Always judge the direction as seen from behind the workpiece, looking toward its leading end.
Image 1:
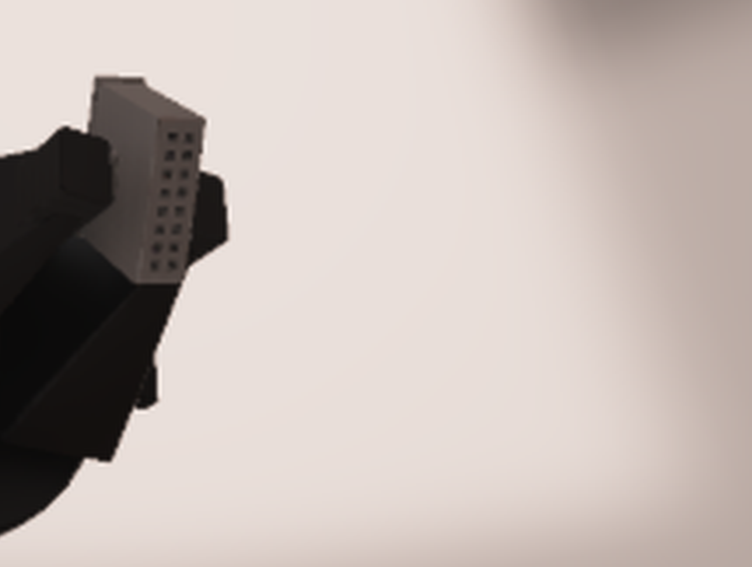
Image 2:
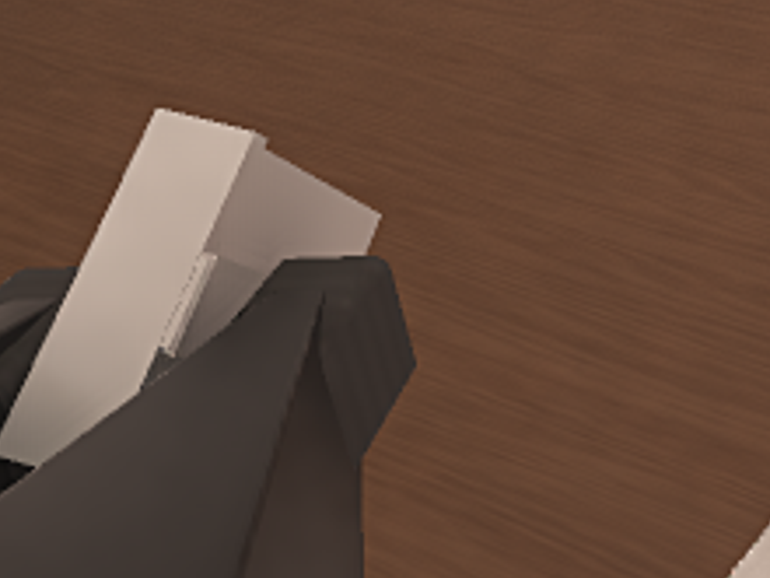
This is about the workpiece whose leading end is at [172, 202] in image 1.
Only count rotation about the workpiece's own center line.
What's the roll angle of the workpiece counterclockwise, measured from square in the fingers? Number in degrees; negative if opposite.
-16

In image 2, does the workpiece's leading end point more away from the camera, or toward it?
away

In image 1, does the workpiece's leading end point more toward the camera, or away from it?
toward
